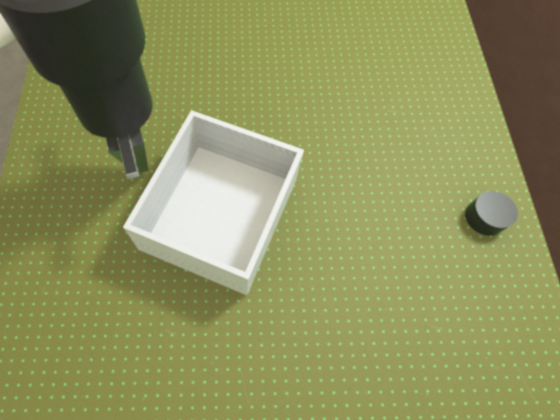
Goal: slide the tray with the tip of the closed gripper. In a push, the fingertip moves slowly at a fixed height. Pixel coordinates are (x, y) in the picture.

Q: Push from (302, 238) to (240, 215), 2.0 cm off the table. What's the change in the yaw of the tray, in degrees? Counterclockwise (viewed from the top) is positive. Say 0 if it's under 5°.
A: 0
